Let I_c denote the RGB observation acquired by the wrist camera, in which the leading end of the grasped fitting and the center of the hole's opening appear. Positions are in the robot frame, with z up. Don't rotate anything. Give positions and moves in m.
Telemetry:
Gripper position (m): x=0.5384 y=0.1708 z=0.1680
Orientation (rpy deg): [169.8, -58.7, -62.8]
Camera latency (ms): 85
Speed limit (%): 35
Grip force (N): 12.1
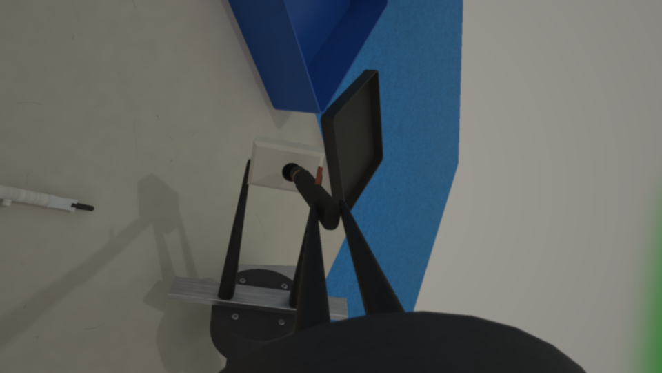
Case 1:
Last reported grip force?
12.1 N
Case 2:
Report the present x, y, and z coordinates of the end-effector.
x=0.5384 y=0.1708 z=0.1680
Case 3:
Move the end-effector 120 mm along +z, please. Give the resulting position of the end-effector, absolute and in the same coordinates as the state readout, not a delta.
x=0.5384 y=0.1708 z=0.2880
